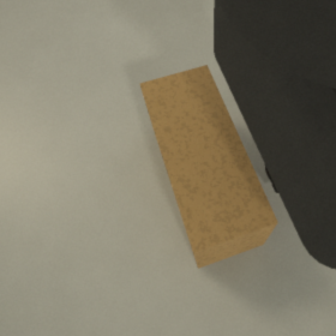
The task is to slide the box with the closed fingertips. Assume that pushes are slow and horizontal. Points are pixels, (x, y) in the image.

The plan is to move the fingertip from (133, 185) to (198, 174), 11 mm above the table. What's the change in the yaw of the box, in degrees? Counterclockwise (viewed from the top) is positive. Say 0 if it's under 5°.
0

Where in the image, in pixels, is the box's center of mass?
(202, 165)
